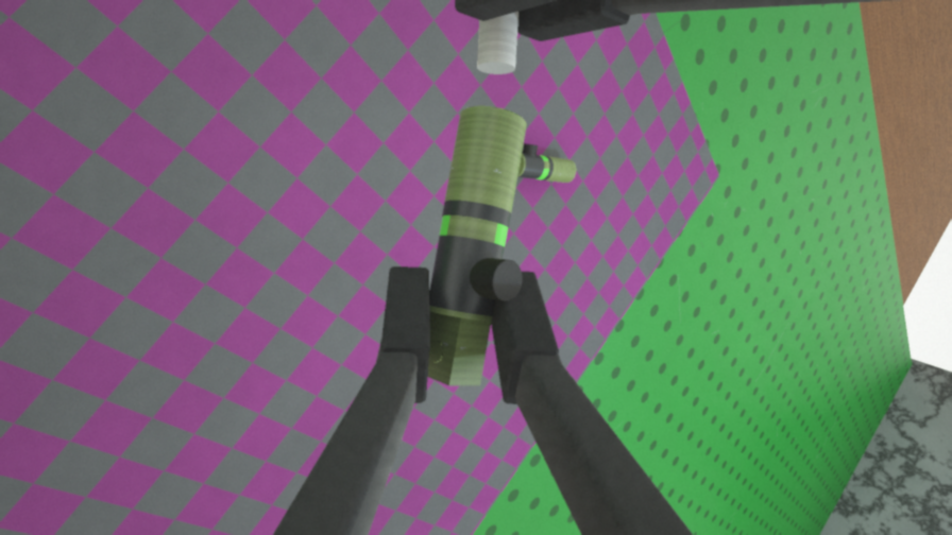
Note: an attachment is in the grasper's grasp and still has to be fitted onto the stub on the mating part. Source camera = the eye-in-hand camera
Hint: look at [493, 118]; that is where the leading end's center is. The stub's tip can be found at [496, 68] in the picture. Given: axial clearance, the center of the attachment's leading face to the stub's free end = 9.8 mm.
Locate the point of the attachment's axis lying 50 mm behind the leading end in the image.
[449, 366]
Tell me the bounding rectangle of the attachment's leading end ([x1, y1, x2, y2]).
[460, 105, 526, 131]
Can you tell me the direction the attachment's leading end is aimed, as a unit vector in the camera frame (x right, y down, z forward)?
[0.17, -0.98, 0.05]
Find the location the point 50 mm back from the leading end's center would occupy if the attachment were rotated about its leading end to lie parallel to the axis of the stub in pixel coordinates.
[480, 363]
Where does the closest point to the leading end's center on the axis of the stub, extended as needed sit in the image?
[493, 118]
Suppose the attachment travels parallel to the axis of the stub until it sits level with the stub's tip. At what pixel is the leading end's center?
[496, 68]
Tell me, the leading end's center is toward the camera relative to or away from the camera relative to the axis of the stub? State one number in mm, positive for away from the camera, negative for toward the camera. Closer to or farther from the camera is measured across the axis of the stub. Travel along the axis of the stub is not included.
0.0
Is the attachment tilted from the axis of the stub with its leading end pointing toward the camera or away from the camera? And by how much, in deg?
away, 8°
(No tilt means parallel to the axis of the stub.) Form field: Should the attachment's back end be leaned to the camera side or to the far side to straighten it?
The back end should be leaned 8° to the far side.
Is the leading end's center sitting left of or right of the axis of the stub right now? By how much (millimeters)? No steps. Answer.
0.0 mm
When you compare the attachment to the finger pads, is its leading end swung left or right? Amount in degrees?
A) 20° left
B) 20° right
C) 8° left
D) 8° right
D
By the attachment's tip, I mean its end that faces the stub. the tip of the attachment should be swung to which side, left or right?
left
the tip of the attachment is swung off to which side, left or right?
right
